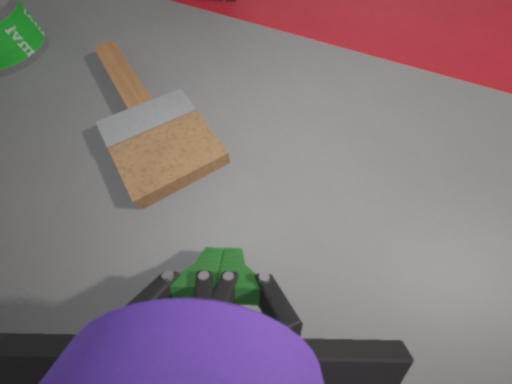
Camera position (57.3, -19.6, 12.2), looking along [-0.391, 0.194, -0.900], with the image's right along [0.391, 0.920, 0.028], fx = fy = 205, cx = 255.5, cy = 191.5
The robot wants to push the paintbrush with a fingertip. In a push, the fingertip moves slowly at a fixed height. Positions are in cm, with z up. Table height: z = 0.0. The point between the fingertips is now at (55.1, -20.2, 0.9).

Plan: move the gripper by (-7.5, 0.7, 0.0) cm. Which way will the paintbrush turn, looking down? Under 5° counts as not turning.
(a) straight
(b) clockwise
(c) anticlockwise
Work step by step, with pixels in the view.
The push goes from (224, 255) to (198, 146).
In the view, it goes mostly up.
The center of mass is at (149, 119).
The push's line passes right of the center of mass.
Pushing up, right of the center of mass, turns it counterclockwise.
Answer: c

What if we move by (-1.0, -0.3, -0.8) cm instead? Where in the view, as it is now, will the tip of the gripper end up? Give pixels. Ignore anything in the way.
(215, 242)
